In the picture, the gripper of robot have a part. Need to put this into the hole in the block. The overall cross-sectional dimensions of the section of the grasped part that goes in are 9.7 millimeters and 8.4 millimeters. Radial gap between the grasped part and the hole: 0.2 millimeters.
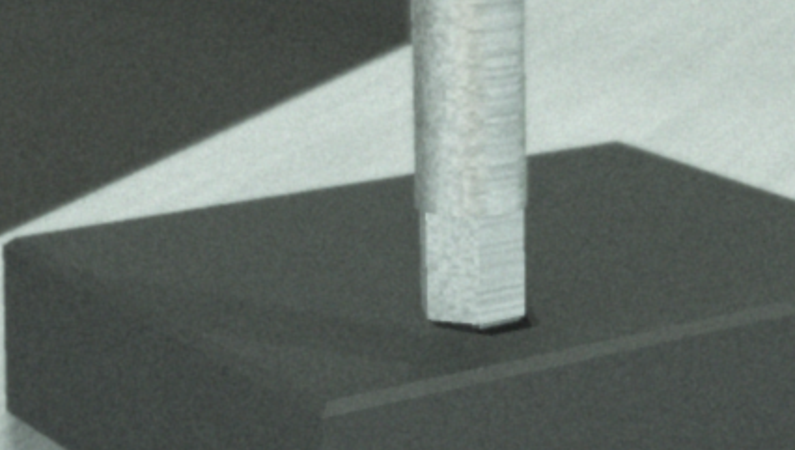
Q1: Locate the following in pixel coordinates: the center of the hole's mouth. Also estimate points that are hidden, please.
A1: (482, 316)

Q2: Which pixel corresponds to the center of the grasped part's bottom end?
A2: (472, 316)

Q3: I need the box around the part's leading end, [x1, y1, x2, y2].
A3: [429, 305, 516, 328]

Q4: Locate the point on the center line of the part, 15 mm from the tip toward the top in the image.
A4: (470, 148)

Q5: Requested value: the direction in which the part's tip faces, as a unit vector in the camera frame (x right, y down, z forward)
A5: [0.02, 0.98, 0.22]

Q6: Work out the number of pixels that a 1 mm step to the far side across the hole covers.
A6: 3.4

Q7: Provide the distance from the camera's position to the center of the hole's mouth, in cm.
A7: 23.3 cm

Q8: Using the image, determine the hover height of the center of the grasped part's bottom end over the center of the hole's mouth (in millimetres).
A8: 3.7

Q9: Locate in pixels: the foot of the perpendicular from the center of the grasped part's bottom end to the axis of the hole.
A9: (483, 277)

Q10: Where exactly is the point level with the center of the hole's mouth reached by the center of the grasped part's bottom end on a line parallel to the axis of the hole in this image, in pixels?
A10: (471, 357)

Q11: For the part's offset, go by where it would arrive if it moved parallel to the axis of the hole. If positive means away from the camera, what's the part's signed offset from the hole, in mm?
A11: -11.7 mm

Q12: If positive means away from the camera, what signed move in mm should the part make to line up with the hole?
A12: +11.7 mm

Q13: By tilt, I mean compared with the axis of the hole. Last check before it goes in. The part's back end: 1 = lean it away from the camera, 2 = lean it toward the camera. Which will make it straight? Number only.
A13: 2

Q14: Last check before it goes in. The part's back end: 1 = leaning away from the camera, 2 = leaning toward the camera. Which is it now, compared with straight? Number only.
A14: 1

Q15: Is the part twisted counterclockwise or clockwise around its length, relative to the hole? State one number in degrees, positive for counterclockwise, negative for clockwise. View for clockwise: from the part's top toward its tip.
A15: 1

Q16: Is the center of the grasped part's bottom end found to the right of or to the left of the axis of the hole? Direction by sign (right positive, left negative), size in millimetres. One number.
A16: -0.9

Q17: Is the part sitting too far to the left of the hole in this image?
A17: Yes

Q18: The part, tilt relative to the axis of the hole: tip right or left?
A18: Right

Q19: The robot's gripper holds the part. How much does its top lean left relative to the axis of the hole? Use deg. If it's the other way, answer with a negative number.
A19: 3
